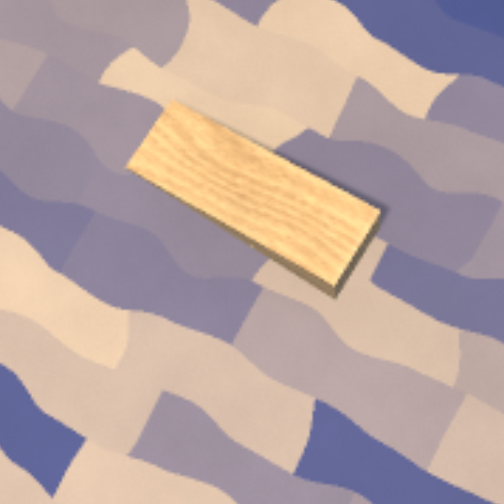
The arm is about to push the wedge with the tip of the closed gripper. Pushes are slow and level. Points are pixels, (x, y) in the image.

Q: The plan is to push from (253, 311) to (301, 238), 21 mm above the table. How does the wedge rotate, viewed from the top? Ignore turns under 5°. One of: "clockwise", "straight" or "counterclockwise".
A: counterclockwise
